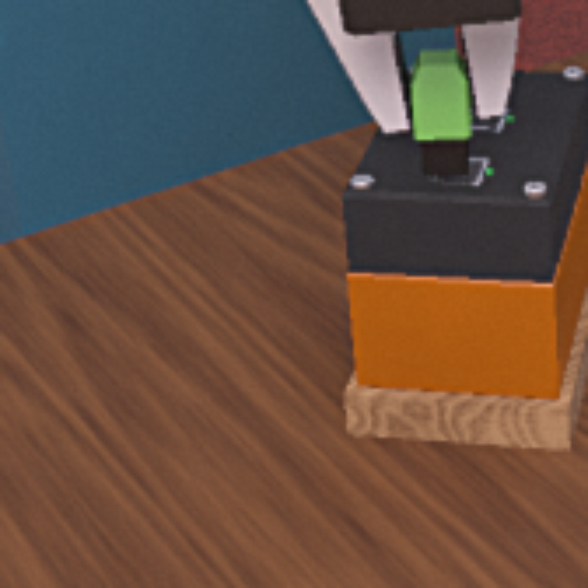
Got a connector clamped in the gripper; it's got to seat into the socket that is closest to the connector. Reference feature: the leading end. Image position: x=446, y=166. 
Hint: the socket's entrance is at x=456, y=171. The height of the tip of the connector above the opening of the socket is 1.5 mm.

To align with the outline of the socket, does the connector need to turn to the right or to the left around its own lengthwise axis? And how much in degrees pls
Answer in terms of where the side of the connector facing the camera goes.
Can't tell exactly from this view: somewhere between 38 deg left and 2 deg left. A closer look or another angle would help.

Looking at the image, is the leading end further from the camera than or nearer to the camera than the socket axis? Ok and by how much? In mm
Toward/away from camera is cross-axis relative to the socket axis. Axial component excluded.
Unclear from this view: somewhere between 7 mm nearer and 3 mm further. I'd look again from closer, or from another side.

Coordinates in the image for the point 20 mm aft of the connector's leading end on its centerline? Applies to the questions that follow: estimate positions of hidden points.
x=442, y=111

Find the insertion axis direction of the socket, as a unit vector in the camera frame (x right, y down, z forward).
[0.05, 0.91, 0.40]

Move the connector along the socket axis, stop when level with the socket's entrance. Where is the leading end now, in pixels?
x=446, y=170
